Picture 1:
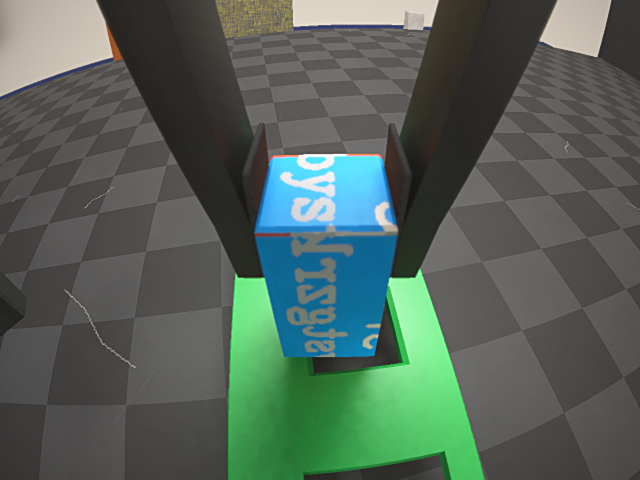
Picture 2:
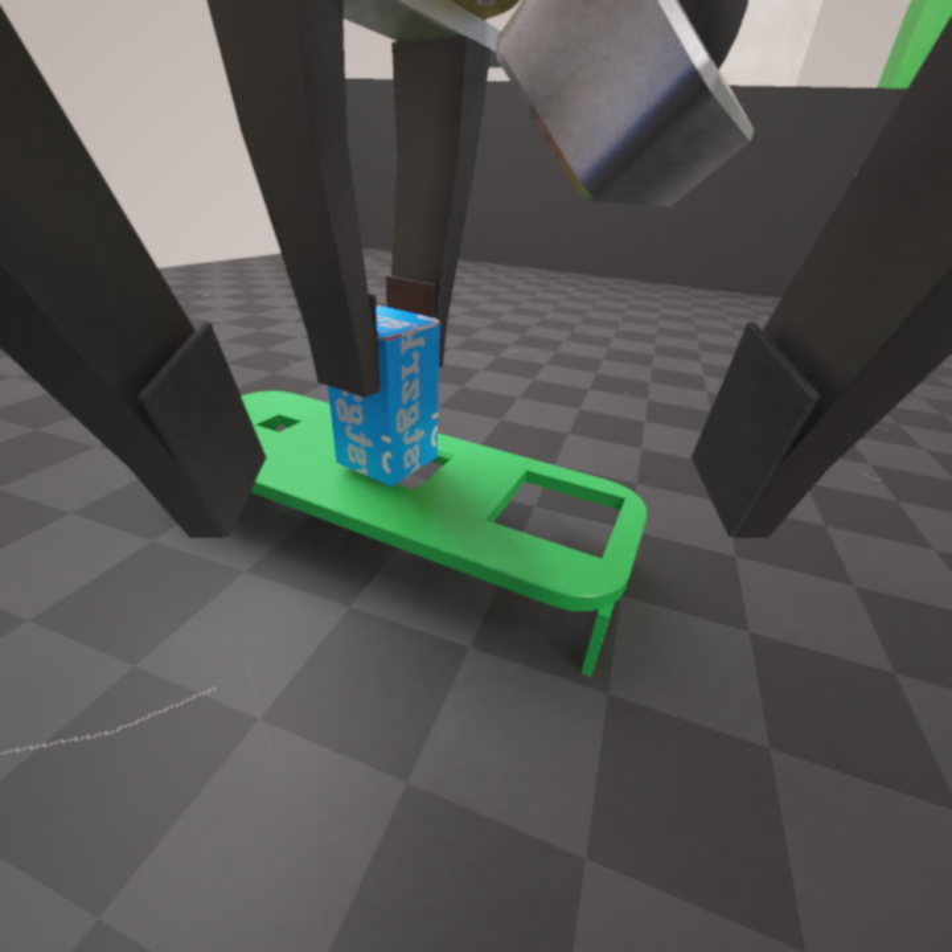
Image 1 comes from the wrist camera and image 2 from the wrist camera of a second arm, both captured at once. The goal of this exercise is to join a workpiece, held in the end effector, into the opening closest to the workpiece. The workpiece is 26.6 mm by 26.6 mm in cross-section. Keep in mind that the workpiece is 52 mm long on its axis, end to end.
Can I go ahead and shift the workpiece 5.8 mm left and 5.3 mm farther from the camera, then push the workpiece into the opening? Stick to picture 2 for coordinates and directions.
No. That move goes the wrong way. Roll the workpiece 6° counterclockwise, as seen from its top. Shift the workpiece 5.8 mm right and 5.3 mm farther from the camera. Then slide it straight in.
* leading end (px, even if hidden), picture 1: (328, 320)
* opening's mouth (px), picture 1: (352, 327)
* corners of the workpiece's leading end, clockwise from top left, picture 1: (292, 289), (365, 289), (370, 354), (287, 355)
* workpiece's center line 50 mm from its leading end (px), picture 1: (326, 194)
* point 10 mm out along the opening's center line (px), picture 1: (354, 310)
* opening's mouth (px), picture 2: (403, 460)
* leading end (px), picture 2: (388, 461)
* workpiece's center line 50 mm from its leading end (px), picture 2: (381, 326)
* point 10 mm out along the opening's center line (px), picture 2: (402, 437)
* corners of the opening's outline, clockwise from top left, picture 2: (351, 466), (393, 438), (451, 455), (414, 486)
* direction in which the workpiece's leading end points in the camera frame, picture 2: [-0.06, 0.84, 0.53]
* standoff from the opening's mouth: 2.9 mm
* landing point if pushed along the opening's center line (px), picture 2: (388, 467)
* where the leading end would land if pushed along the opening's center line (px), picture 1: (328, 325)
